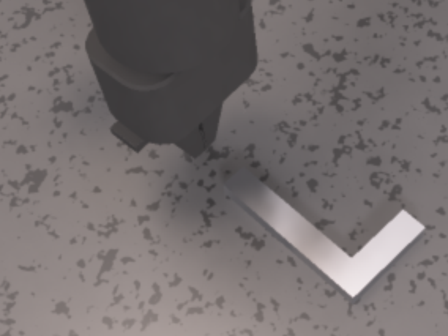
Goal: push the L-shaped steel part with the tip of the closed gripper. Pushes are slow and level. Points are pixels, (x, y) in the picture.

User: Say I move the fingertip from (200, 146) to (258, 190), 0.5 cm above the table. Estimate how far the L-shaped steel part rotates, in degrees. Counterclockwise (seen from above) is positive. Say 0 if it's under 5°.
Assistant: 0
